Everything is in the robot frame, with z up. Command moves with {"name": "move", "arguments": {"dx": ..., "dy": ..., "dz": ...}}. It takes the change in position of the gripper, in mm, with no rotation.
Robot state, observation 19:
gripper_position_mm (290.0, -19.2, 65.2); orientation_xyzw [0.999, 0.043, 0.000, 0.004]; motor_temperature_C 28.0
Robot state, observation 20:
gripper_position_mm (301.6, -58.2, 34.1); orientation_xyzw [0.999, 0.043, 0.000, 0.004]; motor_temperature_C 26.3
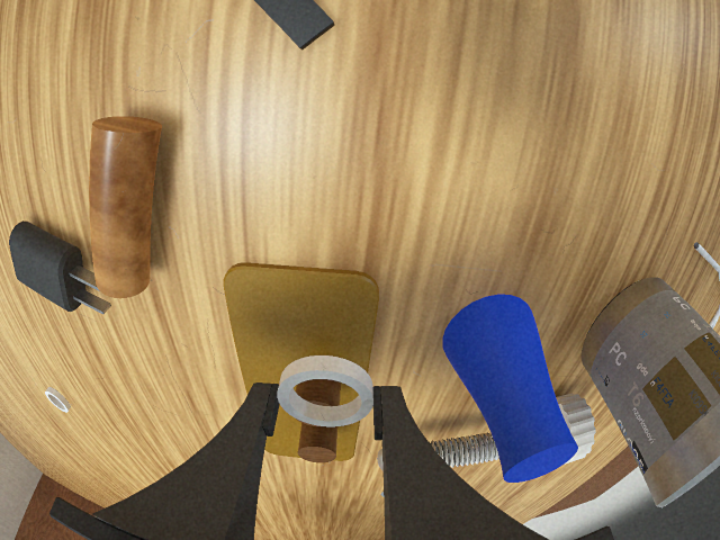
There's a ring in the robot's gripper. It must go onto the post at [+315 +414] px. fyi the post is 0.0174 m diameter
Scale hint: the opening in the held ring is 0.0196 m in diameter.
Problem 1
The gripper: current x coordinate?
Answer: 301.6 mm

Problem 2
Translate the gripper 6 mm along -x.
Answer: {"name": "move", "arguments": {"dx": -6.0, "dy": 0.0, "dz": 0.0}}

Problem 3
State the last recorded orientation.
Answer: [0.999, 0.043, 0.000, 0.004]

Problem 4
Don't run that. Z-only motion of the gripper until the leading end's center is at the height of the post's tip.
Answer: {"name": "move", "arguments": {"dx": 0.0, "dy": 0.0, "dz": -9.2}}
